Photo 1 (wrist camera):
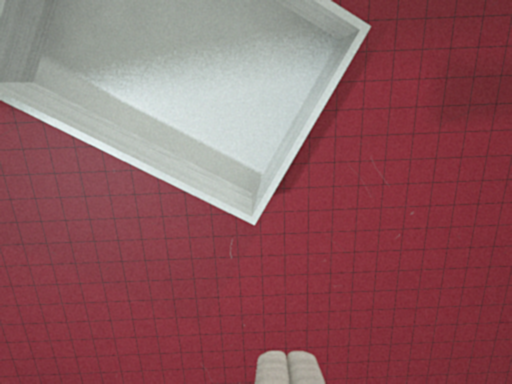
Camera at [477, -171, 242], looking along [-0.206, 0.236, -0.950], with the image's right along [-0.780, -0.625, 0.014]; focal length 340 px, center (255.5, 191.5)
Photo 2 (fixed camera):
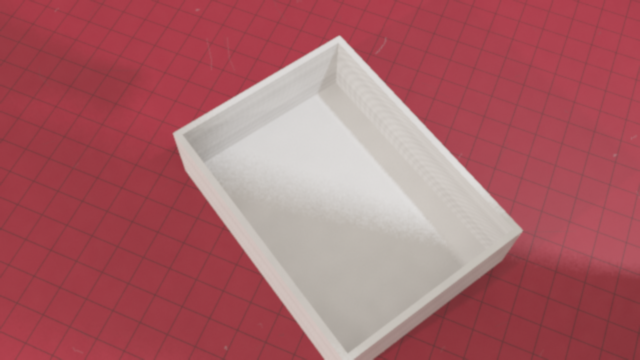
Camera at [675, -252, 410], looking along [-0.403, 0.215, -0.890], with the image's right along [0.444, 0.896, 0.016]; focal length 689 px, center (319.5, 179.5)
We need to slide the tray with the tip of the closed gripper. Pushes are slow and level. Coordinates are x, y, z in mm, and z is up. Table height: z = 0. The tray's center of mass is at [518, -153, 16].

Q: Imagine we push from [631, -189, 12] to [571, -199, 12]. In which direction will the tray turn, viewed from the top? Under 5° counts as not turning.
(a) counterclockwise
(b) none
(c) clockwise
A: c
